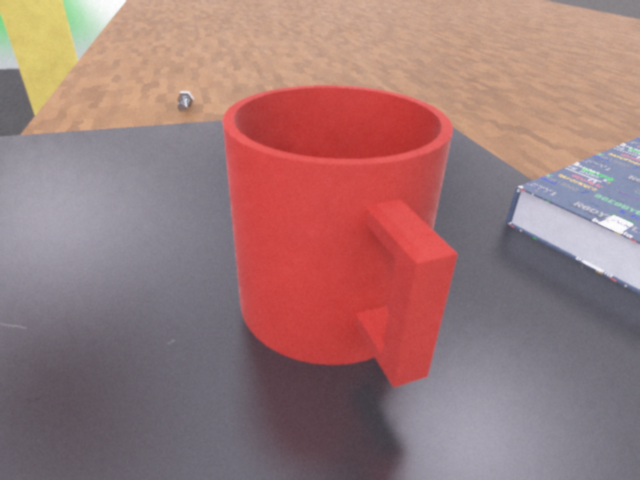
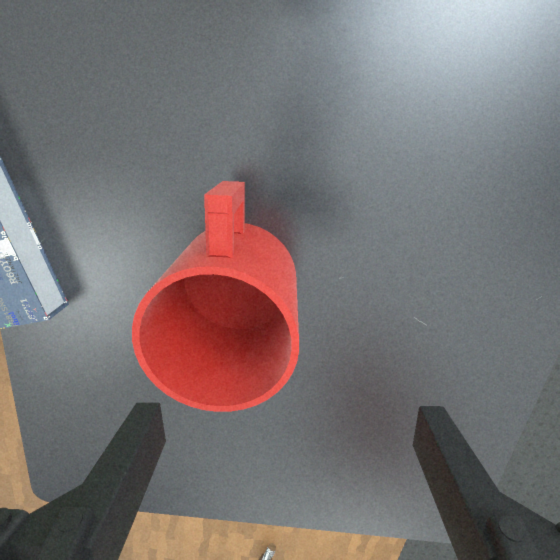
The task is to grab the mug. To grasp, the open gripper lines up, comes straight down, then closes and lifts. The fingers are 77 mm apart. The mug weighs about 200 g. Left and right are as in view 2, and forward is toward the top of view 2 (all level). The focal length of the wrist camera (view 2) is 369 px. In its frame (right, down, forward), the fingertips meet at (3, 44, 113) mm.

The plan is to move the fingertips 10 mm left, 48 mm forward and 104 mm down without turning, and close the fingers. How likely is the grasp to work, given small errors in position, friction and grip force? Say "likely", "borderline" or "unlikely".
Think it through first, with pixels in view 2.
Open fingertips: (197, 205) and (345, 205)
Their height above the table: 35 mm
Way in: clear.
The fingers overlap it by 34 mm from their tips.
Width at the pads: 17 mm
Once gripped, the pads press on it head-on.
Weight: about 200 g
Center of mass: (230, 292), 52 mm horizontally from the middle of where it's gripped
The pads can hold that.
Answer: likely
